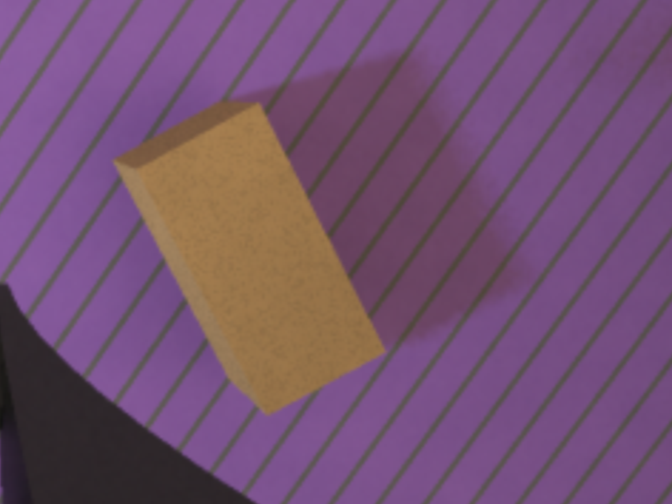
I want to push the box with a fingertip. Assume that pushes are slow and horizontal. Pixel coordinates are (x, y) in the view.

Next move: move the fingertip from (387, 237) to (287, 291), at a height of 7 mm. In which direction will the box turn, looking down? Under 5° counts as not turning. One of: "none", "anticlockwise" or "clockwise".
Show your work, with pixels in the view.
In the view, it goes mostly left.
The center of mass is at (242, 251). Projected to the push's height, it's at (234, 246).
The push's line passes below the center of mass.
Pushing left, below the center of mass, turns it clockwise.
Answer: clockwise
